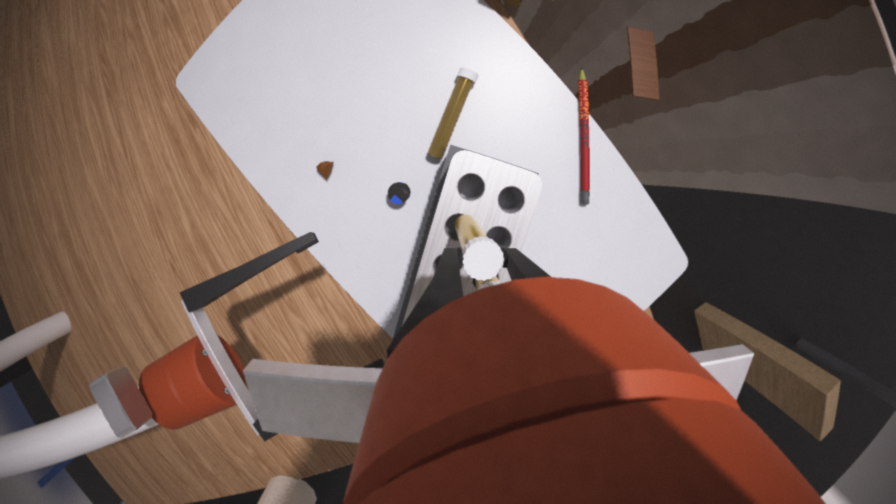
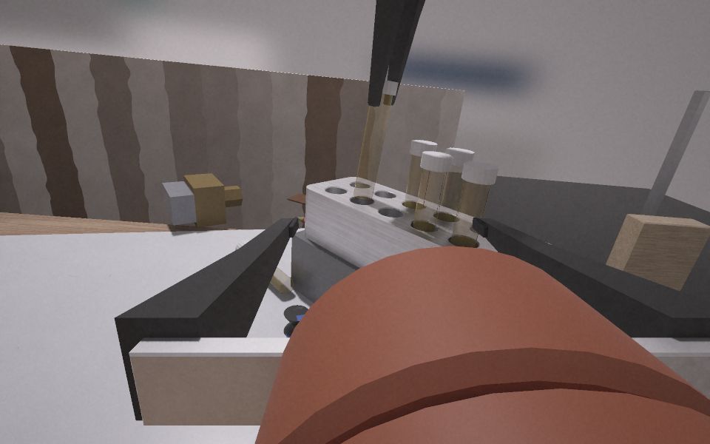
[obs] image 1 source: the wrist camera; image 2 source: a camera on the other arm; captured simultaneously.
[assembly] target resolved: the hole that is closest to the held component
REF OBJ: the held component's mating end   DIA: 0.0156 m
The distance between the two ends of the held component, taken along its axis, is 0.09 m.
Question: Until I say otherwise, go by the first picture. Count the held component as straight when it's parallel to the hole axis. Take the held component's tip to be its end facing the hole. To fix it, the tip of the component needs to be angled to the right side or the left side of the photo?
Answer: It needs to be angled to the right side.
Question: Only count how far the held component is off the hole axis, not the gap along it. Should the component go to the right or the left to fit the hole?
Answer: It should go to the left.
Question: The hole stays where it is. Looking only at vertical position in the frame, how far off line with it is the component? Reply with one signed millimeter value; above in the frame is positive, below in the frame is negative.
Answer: +1.8 mm
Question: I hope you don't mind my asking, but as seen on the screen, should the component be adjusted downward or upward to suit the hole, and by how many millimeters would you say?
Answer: Downward, 1.8 mm
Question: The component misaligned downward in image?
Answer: No
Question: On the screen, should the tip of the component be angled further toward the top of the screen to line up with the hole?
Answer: No
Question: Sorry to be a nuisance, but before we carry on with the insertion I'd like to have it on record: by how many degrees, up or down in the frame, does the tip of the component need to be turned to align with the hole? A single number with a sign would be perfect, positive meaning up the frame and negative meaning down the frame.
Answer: -4°
